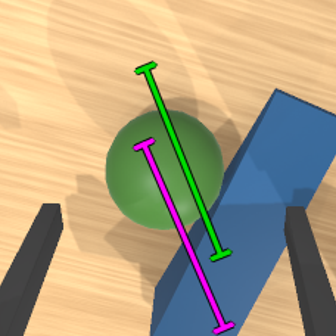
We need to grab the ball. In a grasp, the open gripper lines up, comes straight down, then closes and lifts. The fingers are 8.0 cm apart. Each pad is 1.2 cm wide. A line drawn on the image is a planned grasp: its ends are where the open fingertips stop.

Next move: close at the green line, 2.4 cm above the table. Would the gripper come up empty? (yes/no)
no
